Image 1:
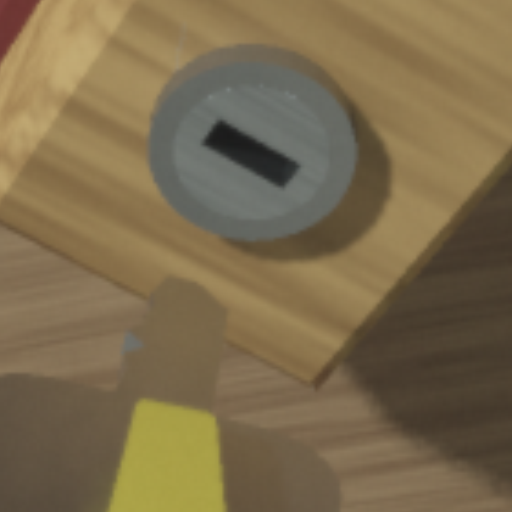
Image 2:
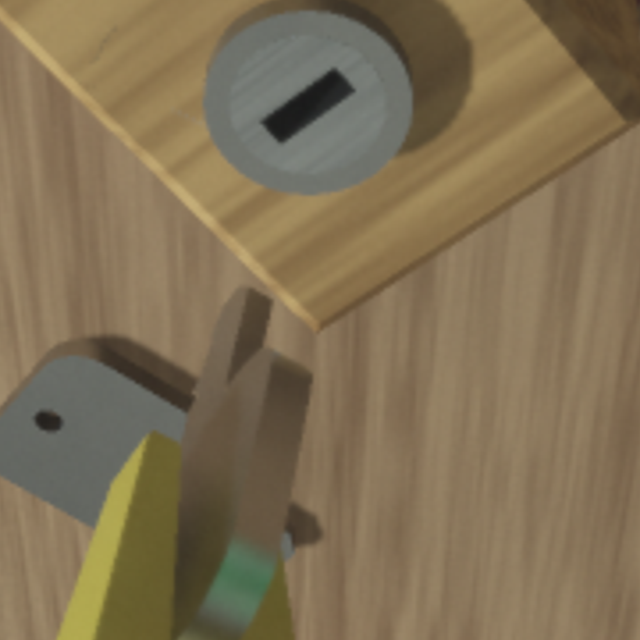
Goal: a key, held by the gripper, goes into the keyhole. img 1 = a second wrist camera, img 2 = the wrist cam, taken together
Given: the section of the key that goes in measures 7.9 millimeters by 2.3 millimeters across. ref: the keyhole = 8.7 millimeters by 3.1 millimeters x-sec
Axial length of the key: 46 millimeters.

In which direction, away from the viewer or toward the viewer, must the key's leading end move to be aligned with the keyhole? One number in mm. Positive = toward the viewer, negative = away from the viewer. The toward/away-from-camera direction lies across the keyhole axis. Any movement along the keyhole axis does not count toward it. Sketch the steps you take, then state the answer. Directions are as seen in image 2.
Image 2: leading end at (242, 303), keyhole at (307, 106)
Image 1: leading end at (180, 290), keyhole at (251, 154)
Let g be the gap along the axis, d the offset away from image 2's camera, and s the offset to the right in image 2
s ≈ -4.3 mm
In image 2 it looks 15.9 mm out along the axis: 0.51 g + 0.86 d + 0.02 s = 15.9
In image 1 it looks -4.9 mm across the axis (right is positive): -0.95 d + 0.3 s = -4.9
Solving: g = 24.9 mm, d = 3.8 mm
So: 3.8
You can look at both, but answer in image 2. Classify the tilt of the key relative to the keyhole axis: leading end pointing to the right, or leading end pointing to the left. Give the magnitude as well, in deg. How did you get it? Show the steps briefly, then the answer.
Leading end at (242, 303)
30 mm back along its center line: (180, 555)
If it were straight, that would be at (219, 554)
The difference has a component of 39.1 px to the left
At about 14.17 px/mm, that's 39.1 / 14.17 = 2.8 mm
Its back end leans asin(2.8 / 30) = 5° that way, so its leading end points to the right
So: 5 degrees right
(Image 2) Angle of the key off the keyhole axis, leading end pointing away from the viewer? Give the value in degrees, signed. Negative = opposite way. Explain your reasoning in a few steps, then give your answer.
If it were straight, the key would be seen about 36° from end-on
It's seen about 37° from end-on
Its back end leans 37 - 36 = 1° away from the viewer, so its leading end points toward the viewer
So: -1
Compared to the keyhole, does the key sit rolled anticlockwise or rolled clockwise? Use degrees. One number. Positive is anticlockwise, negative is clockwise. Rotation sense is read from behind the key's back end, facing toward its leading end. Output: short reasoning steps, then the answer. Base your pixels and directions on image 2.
Across its leading end, its midline runs from (230, 296) to (254, 310)
Matched to the keyhole, that would run from (232, 294) to (251, 313)
So it's rolled about 19° anticlockwise
So: 19
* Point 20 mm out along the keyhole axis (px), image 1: (242, 288)
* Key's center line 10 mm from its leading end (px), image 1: (166, 359)
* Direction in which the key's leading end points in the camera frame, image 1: [0.10, -0.61, 0.79]
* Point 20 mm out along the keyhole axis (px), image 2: (300, 234)
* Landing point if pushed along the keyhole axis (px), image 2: (256, 139)
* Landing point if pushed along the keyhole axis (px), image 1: (198, 121)
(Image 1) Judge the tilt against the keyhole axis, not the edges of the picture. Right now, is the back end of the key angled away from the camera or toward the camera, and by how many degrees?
Toward the camera, 5 degrees
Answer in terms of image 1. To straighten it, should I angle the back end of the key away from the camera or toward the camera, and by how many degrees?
Away from the camera, 5 degrees
